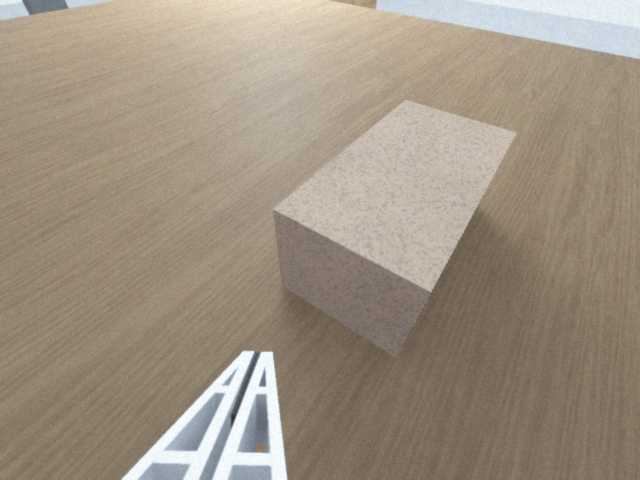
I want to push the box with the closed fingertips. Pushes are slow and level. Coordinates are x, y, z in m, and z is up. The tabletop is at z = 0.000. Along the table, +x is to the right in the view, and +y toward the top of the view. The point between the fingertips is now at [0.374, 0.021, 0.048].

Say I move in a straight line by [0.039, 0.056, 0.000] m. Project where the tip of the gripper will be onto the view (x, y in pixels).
[359, 244]

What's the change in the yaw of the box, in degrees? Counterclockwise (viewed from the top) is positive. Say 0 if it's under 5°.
0

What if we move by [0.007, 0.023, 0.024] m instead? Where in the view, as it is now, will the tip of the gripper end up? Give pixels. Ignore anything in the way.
[278, 270]

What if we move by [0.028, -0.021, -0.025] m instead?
[337, 456]
